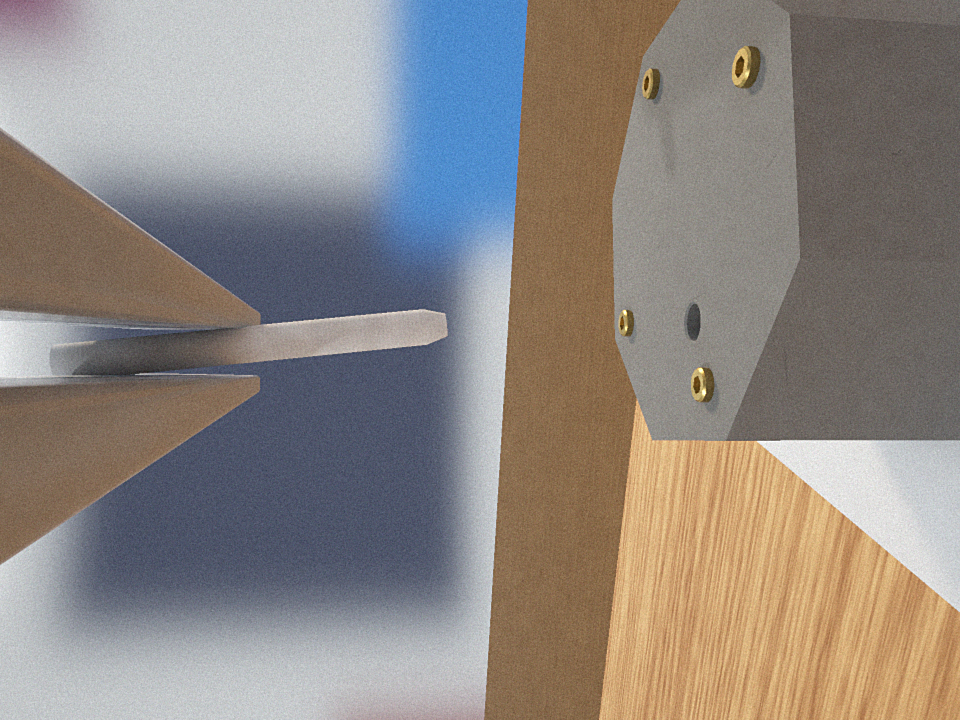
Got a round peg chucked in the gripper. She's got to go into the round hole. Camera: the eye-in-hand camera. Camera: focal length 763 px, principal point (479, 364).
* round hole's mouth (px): (692, 322)
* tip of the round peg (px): (446, 324)
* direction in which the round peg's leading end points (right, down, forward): [0.99, -0.10, 0.12]
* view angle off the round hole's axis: 67°
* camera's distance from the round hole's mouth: 9.9 cm
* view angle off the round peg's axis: 86°
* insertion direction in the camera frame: [0.99, 0.01, 0.12]
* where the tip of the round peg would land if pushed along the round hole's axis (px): (692, 329)
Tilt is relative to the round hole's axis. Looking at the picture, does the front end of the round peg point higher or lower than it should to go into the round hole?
higher
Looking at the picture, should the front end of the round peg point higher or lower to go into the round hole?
lower
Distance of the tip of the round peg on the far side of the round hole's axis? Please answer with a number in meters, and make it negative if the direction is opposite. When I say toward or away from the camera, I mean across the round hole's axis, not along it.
-0.0001
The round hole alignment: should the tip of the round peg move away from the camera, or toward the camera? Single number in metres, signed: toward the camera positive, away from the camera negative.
-0.0001
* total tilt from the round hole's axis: 7°
